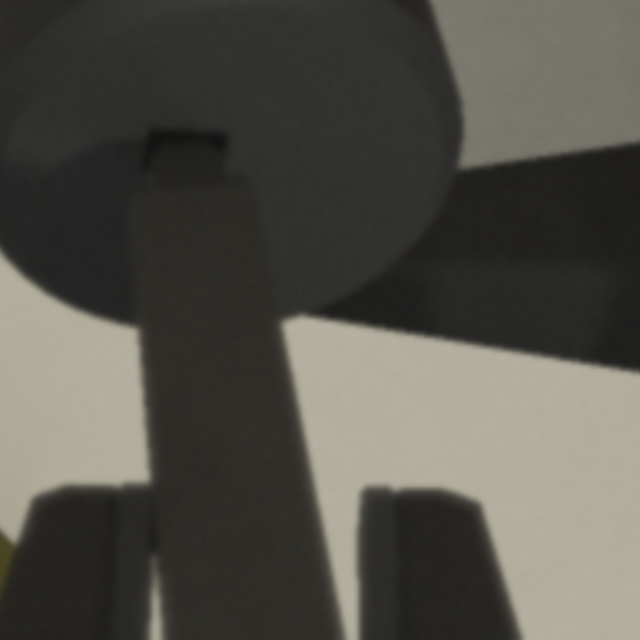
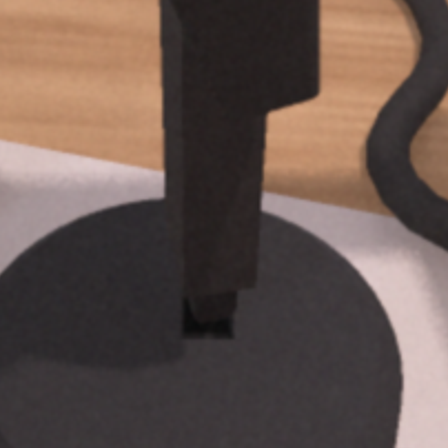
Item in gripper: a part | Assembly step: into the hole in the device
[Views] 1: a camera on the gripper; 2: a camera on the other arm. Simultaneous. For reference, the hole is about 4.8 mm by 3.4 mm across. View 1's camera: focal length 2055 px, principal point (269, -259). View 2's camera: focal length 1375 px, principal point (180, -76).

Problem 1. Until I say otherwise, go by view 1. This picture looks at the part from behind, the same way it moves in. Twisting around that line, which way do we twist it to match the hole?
Clockwise.
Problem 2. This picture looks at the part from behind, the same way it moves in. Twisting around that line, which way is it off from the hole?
Counterclockwise.
